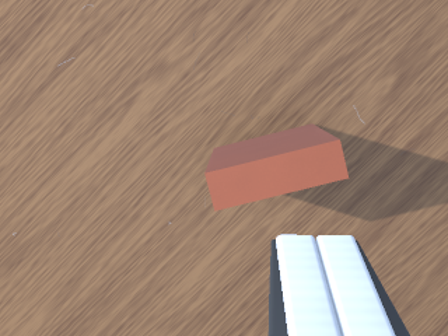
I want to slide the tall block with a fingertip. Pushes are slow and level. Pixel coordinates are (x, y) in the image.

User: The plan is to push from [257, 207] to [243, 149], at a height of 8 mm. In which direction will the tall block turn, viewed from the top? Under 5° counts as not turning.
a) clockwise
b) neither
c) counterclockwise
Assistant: a
